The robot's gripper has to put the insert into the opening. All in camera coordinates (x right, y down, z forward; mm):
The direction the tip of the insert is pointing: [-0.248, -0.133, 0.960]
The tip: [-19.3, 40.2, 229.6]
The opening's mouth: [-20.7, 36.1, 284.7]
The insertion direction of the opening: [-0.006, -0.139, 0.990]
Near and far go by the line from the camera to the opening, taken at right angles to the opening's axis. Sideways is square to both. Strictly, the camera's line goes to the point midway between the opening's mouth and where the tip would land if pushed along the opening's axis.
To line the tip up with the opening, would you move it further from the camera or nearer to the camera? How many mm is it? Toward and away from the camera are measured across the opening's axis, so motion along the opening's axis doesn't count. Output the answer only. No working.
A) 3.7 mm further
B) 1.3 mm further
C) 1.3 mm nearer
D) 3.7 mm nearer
A
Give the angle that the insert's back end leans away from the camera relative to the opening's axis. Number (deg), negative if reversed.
-4
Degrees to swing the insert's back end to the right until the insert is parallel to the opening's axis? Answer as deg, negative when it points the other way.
-14
